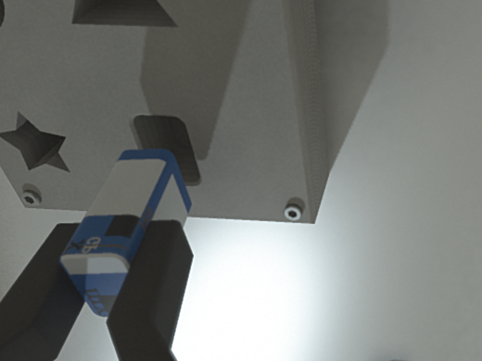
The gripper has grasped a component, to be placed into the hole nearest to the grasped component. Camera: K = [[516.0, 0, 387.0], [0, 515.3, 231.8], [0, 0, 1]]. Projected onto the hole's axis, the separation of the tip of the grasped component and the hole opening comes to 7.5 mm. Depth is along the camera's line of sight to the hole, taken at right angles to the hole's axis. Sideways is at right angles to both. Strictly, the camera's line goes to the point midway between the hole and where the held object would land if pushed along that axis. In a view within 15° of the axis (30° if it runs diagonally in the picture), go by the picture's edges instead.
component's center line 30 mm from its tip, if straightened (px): [102, 258]
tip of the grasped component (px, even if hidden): [158, 180]

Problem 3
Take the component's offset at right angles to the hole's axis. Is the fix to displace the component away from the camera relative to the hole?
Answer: No

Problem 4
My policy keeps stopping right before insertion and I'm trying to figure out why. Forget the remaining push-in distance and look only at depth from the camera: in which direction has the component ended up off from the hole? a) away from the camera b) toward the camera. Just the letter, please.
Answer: a
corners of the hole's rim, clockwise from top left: [128, 115], [182, 118], [201, 184], [153, 182]
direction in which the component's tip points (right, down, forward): [-0.03, -0.69, 0.72]

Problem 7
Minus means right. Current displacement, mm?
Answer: -2.4 mm

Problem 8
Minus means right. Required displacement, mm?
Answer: 2.4 mm

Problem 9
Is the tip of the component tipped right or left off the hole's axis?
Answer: left

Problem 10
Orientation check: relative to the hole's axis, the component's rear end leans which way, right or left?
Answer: right
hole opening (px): [166, 151]
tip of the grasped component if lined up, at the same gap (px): [155, 167]

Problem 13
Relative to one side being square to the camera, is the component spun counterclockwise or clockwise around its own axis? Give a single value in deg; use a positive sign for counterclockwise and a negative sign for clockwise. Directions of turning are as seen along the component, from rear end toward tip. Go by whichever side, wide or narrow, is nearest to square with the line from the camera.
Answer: 35
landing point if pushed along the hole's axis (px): [169, 164]
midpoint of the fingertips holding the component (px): [127, 241]
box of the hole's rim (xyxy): [128, 115, 201, 184]
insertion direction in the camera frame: [0.08, -0.66, 0.75]
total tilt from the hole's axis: 7°
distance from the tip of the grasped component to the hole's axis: 4.1 mm
